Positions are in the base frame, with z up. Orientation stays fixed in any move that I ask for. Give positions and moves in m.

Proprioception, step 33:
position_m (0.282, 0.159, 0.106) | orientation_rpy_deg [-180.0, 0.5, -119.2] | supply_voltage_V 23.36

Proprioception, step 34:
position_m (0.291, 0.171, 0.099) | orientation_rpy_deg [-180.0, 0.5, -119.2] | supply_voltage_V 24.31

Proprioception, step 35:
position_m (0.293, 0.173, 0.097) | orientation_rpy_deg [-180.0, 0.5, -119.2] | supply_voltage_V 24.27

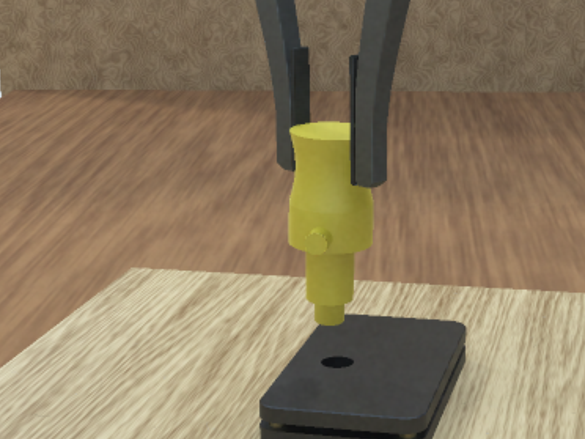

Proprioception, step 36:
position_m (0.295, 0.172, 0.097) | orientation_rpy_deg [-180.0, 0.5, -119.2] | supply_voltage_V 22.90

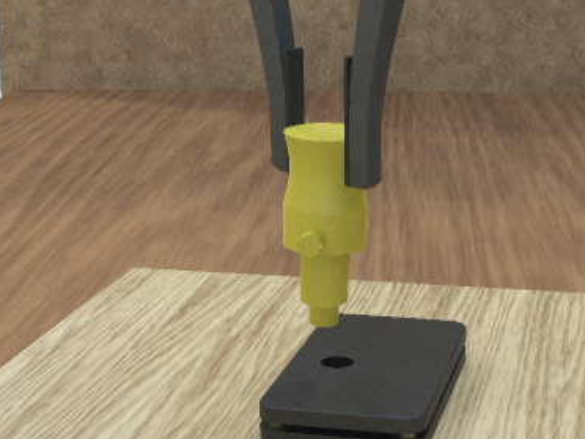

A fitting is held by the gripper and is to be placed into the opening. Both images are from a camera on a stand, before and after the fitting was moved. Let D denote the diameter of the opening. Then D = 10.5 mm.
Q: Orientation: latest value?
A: [-180.0, 0.5, -119.2]
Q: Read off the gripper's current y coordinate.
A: 0.172 m
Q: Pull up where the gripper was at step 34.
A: (0.291, 0.171, 0.099)
